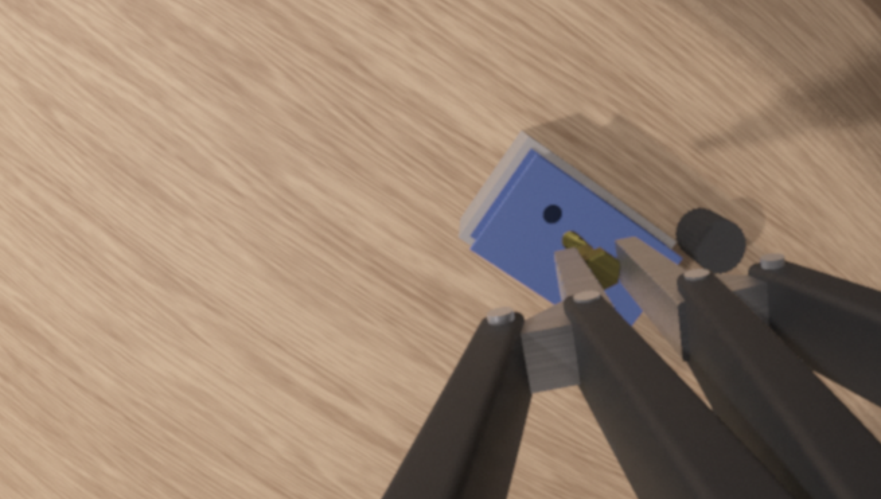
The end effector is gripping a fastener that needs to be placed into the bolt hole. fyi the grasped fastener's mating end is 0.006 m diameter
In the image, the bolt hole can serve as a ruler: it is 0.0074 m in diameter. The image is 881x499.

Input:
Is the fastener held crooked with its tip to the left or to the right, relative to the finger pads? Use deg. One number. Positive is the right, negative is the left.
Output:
-4
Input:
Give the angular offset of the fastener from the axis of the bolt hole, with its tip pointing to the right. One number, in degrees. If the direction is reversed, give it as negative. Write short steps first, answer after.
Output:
Tip at [570, 240]
30 mm back along its center line: [597, 267]
If it were straight, that would be at [588, 268]
The difference has a component of 9.0 px to the right
At about 3.92 px/mm, that's 9.0 / 3.92 = 2.3 mm
Its rear end leans asin(2.3 / 30) = 4° that way, so its tip points to the left
Answer: -4
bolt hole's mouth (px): [552, 214]
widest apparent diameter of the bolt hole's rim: 21 px
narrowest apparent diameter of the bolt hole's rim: 20 px
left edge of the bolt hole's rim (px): [542, 214]
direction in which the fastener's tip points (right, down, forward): [-0.09, -0.22, 0.97]
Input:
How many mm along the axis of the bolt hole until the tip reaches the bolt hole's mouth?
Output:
Can't tell exactly when looking along the axis: roughly 21 to 44 mm. A look from the side would help.
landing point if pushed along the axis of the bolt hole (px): [553, 213]
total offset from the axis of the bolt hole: 0.4 mm
